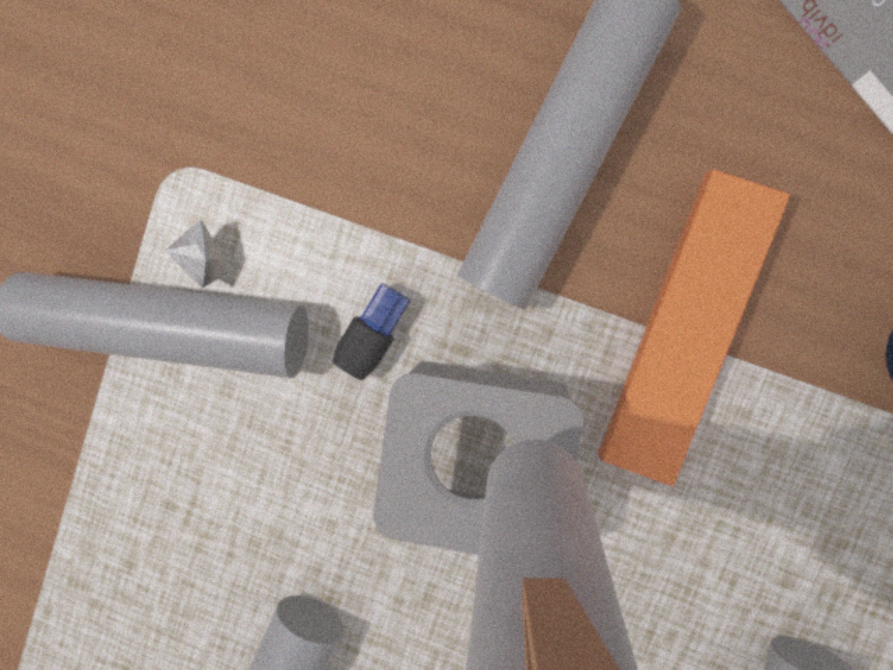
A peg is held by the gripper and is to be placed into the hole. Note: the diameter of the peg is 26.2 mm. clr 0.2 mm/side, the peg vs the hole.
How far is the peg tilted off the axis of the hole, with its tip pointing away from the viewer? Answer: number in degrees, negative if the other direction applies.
-3

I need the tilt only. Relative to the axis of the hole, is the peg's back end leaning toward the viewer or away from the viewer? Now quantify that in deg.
away, 3°

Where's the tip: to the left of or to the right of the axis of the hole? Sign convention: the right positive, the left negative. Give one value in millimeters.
18

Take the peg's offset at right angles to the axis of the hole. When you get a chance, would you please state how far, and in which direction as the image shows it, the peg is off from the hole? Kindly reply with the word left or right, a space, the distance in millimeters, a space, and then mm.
right 18 mm

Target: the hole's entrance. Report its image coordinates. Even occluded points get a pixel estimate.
(473, 459)

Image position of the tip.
(535, 486)

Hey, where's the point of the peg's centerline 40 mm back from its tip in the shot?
(540, 552)

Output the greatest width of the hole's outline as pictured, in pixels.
87 px

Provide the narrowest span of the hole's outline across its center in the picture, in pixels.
83 px

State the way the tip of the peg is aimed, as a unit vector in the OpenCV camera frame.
[0.11, -0.13, 0.98]

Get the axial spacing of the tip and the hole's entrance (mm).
22 mm

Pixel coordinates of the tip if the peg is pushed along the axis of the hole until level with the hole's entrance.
(533, 463)
